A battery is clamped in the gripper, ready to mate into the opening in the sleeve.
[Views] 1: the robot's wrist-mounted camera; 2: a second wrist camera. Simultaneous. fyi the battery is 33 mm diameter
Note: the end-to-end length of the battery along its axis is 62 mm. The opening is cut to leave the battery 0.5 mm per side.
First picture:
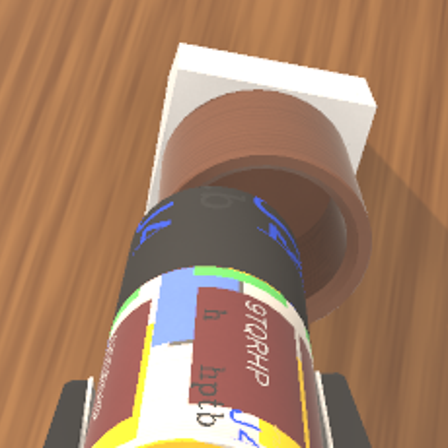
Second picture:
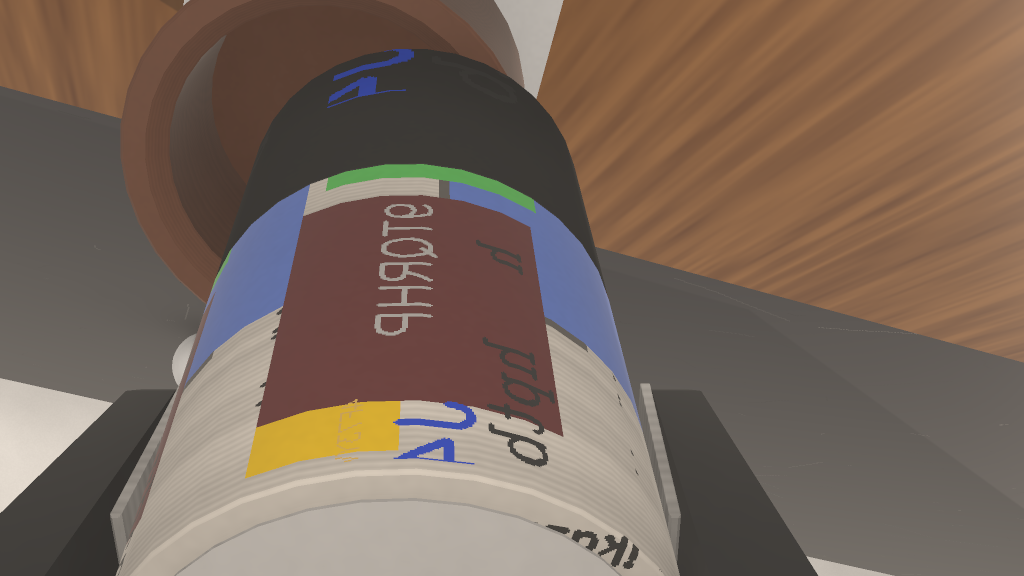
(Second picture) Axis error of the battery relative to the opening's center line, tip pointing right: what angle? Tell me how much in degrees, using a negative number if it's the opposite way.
-4
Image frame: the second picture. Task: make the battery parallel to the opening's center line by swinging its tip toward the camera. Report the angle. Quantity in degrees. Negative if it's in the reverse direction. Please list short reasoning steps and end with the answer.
Tip at [416, 204]
30 mm back along its center line: [410, 375]
If it were straight, that would be at [393, 349]
The difference has a component of 21.6 px away from the camera
At about 11.1 px/mm, that's 21.6 / 11.1 = 1.9 mm
Its tail end leans asin(1.9 / 30) = 4° that way, so its tip points toward the camera
Answer: -4
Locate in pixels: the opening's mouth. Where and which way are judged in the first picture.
[262, 247]
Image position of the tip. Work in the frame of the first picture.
[214, 261]
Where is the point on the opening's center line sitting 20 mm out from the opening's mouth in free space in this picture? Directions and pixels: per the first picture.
[270, 318]
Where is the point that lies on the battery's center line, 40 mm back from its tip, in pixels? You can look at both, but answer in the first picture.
[205, 420]
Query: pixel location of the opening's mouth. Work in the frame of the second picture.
[327, 171]
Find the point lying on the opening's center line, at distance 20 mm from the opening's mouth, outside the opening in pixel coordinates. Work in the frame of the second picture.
[297, 250]
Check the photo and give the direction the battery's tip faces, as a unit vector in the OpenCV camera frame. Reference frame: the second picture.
[-0.05, -0.52, 0.85]
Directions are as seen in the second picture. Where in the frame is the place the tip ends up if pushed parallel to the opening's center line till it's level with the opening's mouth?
[419, 183]
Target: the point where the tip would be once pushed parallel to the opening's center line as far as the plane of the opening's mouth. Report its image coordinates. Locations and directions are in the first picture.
[213, 243]
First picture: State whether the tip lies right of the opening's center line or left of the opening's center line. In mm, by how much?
Left, 9.7 mm
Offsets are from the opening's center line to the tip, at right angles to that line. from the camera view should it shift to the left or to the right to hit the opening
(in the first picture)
to the right
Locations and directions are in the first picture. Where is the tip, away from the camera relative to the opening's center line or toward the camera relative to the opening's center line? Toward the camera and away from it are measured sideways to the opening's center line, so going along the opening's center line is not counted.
Toward
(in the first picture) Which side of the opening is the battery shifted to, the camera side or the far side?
The camera side, 1.6 mm.
